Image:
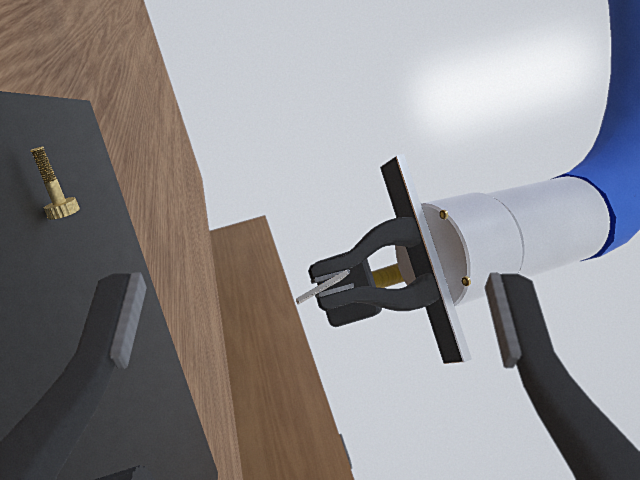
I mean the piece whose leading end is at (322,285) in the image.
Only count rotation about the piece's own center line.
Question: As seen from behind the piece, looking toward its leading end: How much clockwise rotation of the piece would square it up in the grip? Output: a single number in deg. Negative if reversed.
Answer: -13.1
